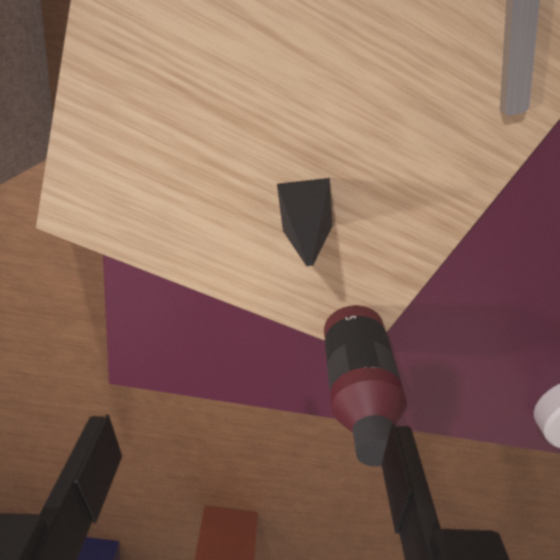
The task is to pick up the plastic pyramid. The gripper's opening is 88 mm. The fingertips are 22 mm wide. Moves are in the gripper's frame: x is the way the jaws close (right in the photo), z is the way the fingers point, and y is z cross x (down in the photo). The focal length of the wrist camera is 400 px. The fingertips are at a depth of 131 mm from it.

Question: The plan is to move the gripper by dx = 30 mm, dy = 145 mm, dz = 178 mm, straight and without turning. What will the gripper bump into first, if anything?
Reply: The bottle

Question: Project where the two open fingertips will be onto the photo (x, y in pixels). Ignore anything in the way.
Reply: [256, 367] and [355, 370]

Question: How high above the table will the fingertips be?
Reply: 20 mm
